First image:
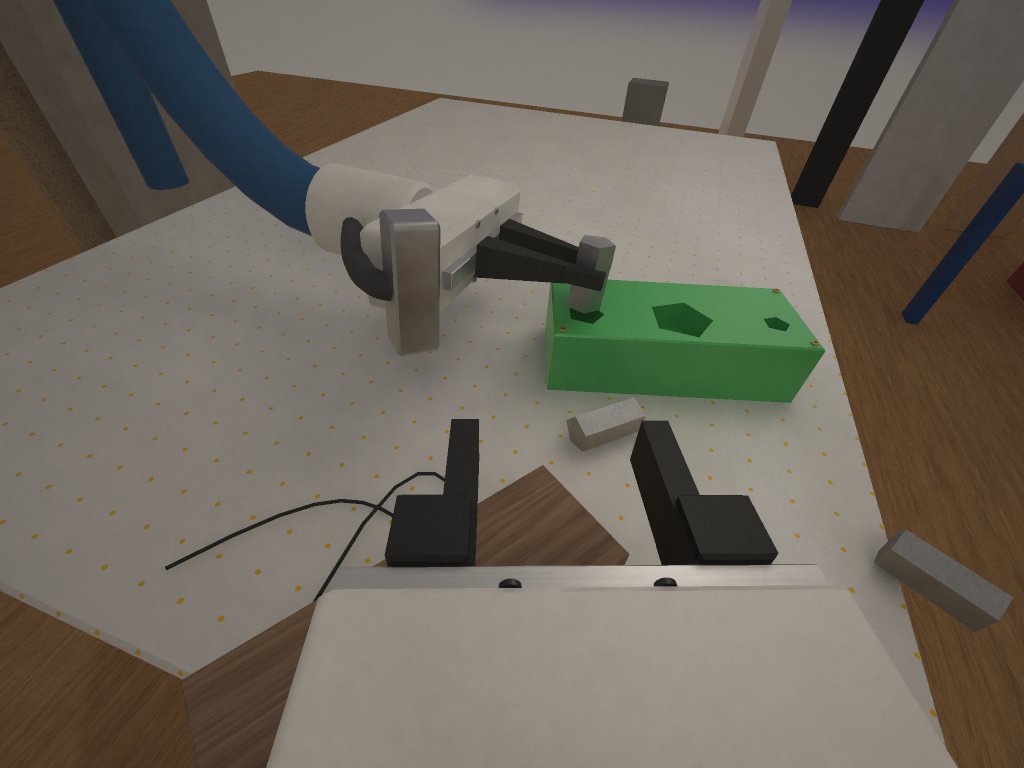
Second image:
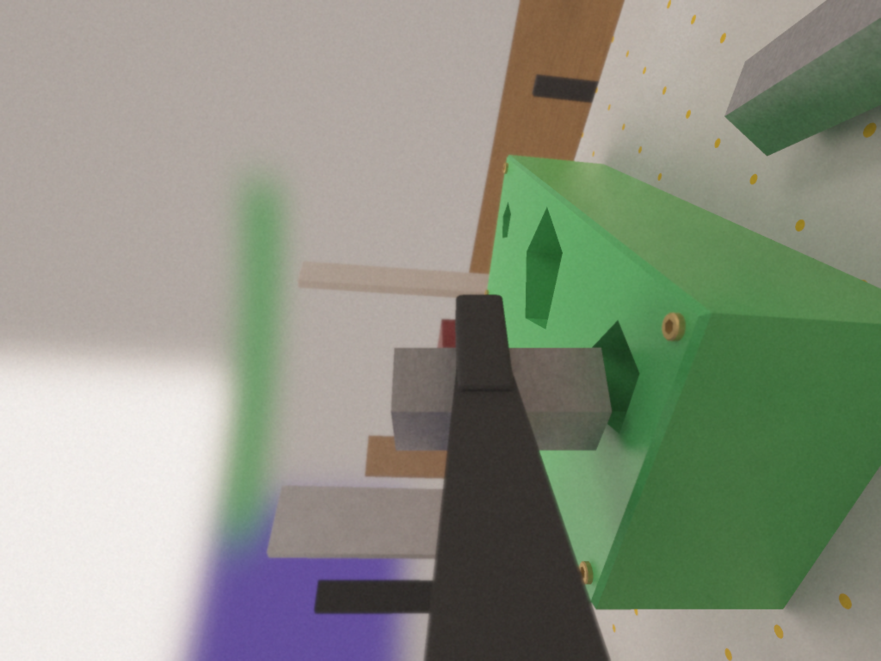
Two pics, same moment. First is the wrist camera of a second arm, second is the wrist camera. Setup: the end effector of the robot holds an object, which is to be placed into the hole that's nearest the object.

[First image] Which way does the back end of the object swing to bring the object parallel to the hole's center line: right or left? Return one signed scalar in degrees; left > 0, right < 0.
+3
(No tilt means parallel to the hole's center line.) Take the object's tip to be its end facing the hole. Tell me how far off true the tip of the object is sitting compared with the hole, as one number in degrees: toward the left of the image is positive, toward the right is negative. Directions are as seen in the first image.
3°
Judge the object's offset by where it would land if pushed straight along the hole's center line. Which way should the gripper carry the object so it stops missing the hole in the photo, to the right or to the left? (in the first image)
It should carry it to the right.
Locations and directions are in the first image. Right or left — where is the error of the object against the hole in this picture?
Left
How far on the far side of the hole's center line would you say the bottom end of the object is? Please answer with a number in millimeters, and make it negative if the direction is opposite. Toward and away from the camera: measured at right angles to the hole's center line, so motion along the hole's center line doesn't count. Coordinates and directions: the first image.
+3.2
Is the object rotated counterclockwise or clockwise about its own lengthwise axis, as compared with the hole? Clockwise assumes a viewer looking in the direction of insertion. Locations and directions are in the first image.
Clockwise
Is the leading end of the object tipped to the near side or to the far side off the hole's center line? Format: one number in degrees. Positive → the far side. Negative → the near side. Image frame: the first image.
-6
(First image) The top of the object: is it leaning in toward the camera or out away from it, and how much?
Out away from the camera, 6 degrees
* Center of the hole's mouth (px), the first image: (585, 313)
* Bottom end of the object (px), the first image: (582, 305)
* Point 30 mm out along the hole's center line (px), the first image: (592, 273)
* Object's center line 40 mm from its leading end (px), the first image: (595, 247)
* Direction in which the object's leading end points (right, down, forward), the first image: [-0.11, 0.77, 0.63]
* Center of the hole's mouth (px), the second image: (610, 376)
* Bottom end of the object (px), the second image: (593, 395)
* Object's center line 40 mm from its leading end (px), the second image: (414, 395)
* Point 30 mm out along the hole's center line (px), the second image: (479, 370)
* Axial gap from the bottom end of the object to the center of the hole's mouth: 3.9 mm
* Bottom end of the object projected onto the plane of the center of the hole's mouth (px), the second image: (609, 395)
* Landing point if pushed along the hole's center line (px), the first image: (581, 310)
